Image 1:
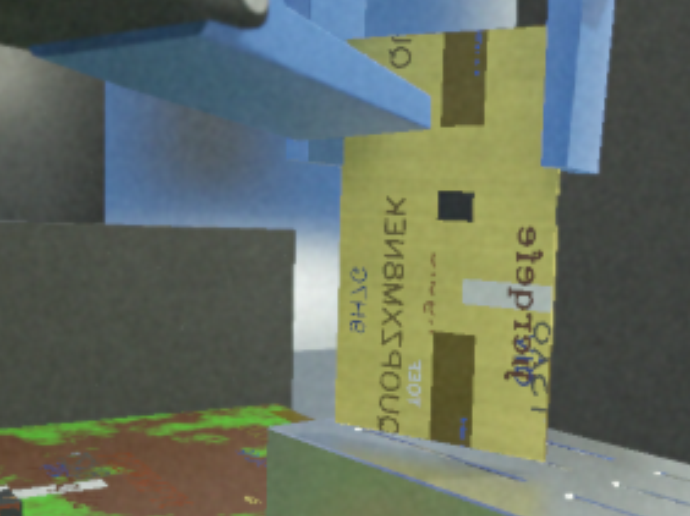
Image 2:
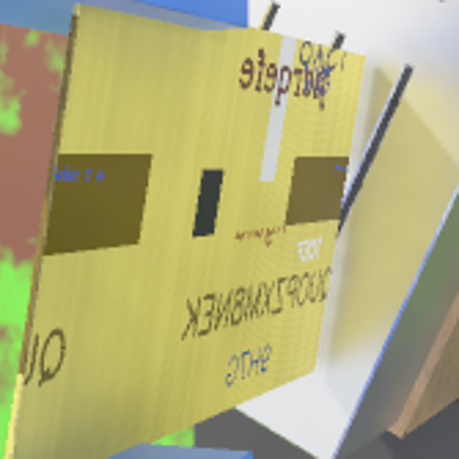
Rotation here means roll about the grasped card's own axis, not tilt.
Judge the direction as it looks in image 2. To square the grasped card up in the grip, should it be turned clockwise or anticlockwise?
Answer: anticlockwise
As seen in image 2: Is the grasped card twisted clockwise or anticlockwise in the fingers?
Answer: clockwise
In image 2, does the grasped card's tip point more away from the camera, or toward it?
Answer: away
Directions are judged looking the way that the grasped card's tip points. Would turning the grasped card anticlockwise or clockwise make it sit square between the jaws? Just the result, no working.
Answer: anticlockwise
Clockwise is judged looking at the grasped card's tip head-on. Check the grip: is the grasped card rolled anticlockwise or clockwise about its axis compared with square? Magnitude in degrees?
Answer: 10.5° anticlockwise
